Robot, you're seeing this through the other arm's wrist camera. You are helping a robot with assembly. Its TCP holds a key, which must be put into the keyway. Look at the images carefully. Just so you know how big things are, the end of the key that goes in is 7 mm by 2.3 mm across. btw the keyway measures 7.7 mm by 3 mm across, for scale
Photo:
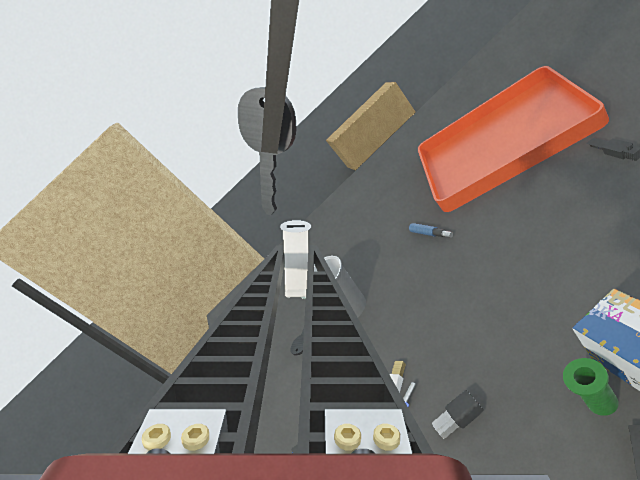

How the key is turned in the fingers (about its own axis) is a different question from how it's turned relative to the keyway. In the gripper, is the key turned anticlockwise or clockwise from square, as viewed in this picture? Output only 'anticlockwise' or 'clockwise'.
clockwise

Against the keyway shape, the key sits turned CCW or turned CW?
CW

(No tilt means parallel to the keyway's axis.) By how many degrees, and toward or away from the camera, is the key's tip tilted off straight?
5 degrees, away from the camera.

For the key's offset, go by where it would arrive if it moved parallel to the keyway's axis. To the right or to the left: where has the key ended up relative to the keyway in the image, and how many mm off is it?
To the left, 10.9 mm

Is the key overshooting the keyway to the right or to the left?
left

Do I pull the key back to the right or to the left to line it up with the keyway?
right

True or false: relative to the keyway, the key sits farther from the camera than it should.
True
